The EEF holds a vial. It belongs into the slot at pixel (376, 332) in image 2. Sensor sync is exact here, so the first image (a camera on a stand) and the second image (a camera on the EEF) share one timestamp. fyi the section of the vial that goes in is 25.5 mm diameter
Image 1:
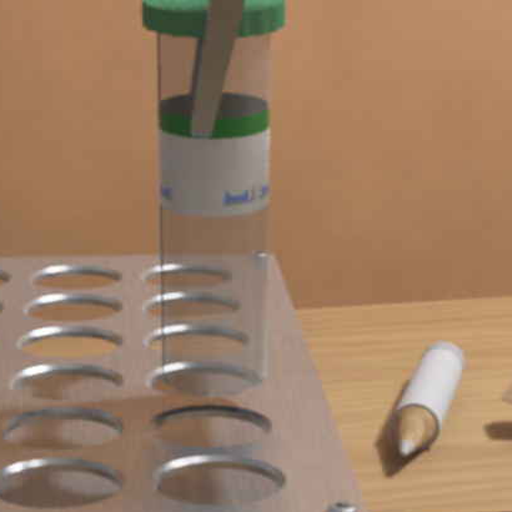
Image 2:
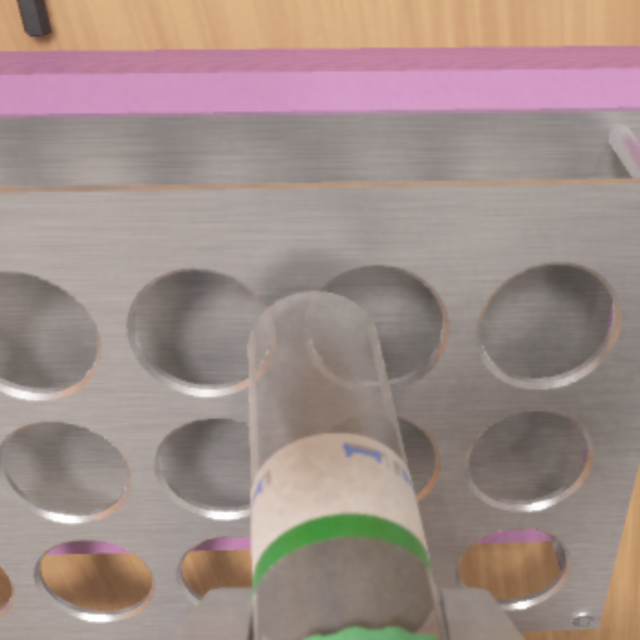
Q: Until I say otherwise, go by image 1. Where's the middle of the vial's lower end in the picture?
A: (213, 377)
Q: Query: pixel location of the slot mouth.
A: (209, 425)
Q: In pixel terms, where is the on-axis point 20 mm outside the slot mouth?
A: (209, 345)
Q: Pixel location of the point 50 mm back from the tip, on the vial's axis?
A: (213, 178)
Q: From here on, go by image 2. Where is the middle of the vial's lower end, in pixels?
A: (313, 347)
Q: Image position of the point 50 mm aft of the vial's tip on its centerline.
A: (335, 520)
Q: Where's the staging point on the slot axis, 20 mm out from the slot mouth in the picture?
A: (380, 387)
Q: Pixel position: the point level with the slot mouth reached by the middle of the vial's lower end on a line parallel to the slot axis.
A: (314, 326)
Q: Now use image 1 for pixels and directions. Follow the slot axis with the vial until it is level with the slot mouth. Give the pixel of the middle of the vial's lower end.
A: (213, 407)
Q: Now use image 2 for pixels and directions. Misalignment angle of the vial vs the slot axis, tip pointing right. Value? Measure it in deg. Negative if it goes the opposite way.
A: -4
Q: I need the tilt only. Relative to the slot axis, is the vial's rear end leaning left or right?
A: Right
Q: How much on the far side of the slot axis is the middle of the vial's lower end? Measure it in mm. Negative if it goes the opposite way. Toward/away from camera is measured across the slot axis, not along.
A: -1.7
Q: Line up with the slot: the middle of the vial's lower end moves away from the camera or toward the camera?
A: Away
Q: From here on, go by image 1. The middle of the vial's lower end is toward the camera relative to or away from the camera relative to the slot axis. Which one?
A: Away
